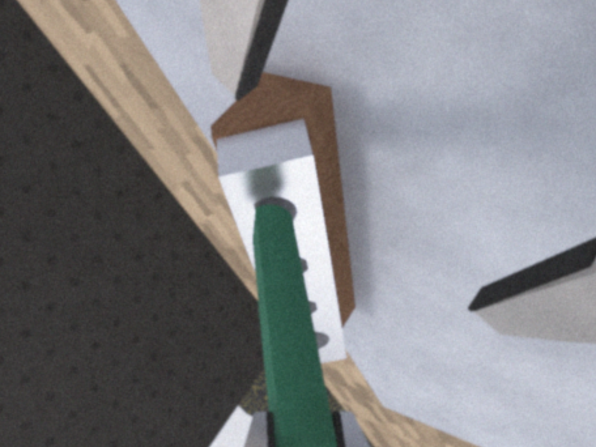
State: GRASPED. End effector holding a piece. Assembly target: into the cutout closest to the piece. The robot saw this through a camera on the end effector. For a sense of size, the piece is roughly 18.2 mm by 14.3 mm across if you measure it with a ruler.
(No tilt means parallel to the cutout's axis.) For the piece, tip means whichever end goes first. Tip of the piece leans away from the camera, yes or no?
Yes
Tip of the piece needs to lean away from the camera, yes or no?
No
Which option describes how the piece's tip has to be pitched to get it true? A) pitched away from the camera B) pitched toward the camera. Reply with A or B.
B
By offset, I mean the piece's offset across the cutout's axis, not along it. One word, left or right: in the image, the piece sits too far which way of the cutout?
left
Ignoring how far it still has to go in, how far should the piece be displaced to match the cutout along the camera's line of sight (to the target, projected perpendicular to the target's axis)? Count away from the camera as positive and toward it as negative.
+6 mm
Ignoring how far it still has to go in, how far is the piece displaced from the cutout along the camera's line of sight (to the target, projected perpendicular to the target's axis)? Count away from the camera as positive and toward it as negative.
-6 mm
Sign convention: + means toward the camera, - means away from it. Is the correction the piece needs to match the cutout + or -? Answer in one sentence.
The correction is -.
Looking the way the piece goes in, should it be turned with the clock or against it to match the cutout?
Against it
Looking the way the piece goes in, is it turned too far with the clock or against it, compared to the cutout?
With it
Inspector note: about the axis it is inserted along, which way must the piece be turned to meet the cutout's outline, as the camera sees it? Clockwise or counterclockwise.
counterclockwise
